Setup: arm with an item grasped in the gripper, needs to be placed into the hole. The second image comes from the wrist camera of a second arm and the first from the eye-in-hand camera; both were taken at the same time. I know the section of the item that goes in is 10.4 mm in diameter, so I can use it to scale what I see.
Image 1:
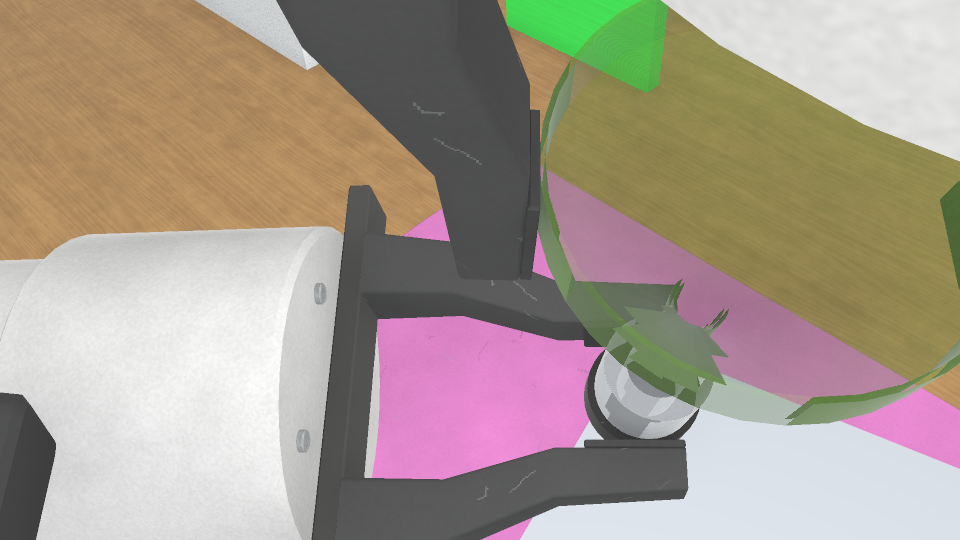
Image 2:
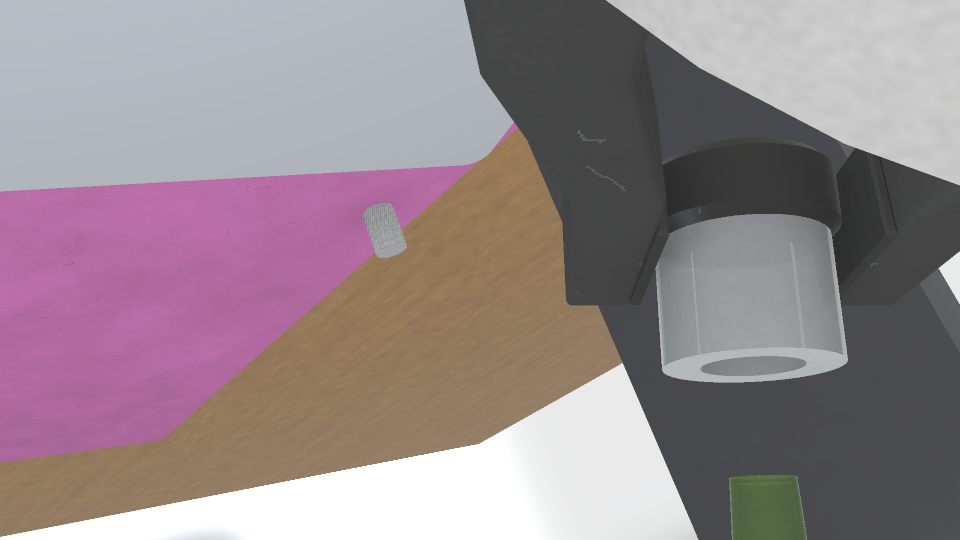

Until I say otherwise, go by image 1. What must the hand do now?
It's lined up and straight, so guide it straight in.
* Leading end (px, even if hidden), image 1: (672,345)
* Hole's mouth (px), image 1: (658,366)
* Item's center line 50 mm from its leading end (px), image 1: (741,234)
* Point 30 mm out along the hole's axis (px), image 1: (689,317)
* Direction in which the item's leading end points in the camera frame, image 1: [0.00, 0.40, 0.92]
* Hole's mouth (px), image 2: (752,366)
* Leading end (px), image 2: (762,477)
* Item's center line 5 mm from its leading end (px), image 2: (766,518)
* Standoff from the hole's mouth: 1.4 cm
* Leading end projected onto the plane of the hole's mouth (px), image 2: (752,366)
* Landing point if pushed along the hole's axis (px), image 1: (659,366)

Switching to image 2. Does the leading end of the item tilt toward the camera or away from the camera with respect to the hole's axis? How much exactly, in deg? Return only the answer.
0°

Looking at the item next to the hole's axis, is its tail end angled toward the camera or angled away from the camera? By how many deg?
0°
